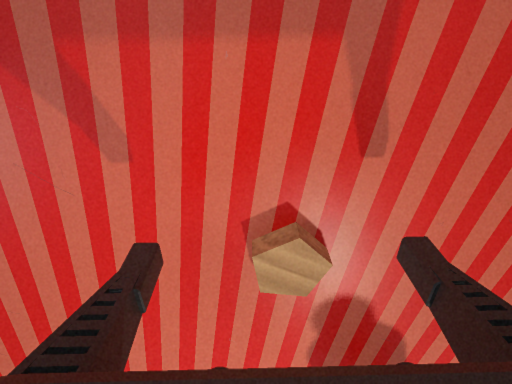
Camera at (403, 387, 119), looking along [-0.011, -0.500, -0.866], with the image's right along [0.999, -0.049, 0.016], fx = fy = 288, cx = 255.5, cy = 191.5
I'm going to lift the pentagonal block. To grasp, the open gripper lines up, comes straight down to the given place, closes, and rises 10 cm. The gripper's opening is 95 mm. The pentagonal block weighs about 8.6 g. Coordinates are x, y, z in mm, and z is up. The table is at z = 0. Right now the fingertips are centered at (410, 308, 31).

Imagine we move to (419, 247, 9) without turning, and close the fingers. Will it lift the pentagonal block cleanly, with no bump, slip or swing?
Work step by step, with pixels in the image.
Open fingertips: (209, 306) and (375, 302)
Their height above the table: 9 mm
Way in: clear.
Between the pads: nothing. They close 6 mm to the side of it.
Answer: No

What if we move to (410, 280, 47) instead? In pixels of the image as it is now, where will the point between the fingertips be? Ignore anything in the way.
(284, 330)

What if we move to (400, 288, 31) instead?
(257, 286)

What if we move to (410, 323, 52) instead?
(286, 258)

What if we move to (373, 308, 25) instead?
(190, 244)

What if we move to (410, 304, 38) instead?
(282, 270)
